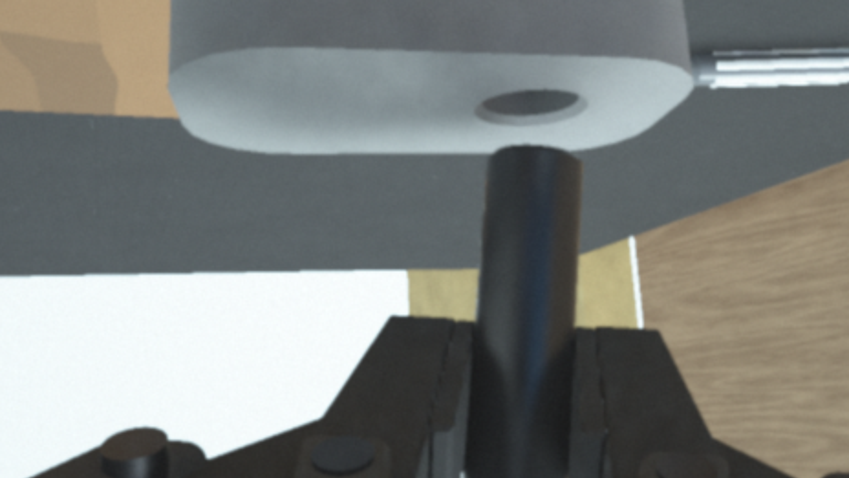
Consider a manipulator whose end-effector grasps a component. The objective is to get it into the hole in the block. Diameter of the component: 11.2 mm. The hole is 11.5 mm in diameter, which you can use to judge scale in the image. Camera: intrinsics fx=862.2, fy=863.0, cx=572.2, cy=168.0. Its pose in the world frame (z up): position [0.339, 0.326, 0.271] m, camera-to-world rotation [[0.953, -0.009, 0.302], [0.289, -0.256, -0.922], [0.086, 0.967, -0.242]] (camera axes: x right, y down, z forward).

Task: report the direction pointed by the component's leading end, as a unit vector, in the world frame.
[0.13, 0.04, -0.99]
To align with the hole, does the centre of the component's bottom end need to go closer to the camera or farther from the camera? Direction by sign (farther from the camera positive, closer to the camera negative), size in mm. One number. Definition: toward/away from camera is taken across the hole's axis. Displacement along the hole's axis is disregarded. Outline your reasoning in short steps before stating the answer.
Leading end at (535, 155), hole at (531, 108)
Gap along the axis ≈ 5.7 mm
Pushed straight in, it lands at (532, 108)
Its miss has a component of 0.0 px farther from the camera
Scale that way ≈ 2.65 px/mm
Offset = 0.0 / 2.65 = 0.0 mm
Answer: 0.0
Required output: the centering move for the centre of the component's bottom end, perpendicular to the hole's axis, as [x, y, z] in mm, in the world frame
[-0.1, 0.0, 0.0]
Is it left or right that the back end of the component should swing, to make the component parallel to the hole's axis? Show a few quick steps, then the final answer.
Leading end at (535, 155)
30 mm back along its center line: (518, 424)
If it were straight, that would be at (556, 423)
The difference has a component of 38.0 px left
At about 9.29 px/mm, that's 38.0 / 9.29 = 4.1 mm
Its back end leans asin(4.1 / 30) = 8° that way, so its leading end points right
Answer: right
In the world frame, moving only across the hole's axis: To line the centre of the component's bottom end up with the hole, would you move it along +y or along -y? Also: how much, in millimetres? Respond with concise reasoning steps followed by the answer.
Move right ≈ -0.1 mm, along [0.96, 0.27, 0.00]
Move farther from the camera ≈ 0.0 mm, along [0.27, -0.96, 0.00]
y: -0.1 × 0.27 + 0.0 × -0.96 = 0.0 mm
Answer: 0.0 mm
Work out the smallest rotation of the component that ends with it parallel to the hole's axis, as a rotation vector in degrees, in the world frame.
[-2, 8, 0]
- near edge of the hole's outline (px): (530, 92)
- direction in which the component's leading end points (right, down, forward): [0.05, -0.97, 0.24]
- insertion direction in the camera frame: [-0.09, -0.97, 0.24]
